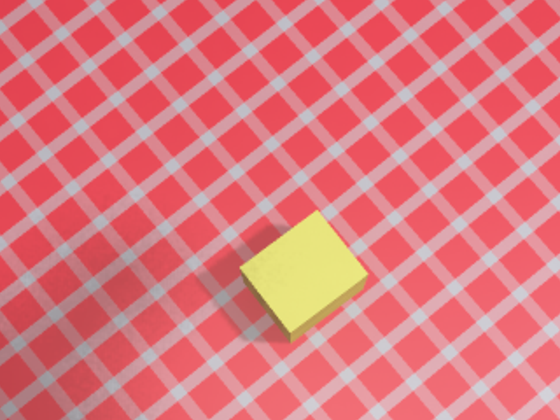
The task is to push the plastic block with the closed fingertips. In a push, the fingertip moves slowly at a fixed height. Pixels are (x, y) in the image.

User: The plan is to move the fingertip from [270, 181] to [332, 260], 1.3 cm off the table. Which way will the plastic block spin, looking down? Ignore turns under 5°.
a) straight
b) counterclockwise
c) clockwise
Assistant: c
